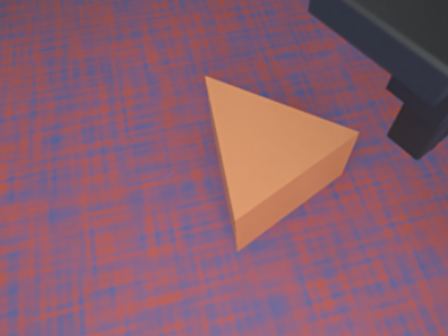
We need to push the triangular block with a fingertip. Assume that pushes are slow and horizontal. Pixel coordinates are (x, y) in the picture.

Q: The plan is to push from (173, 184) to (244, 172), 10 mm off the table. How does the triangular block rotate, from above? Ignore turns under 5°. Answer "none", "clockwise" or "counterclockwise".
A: none
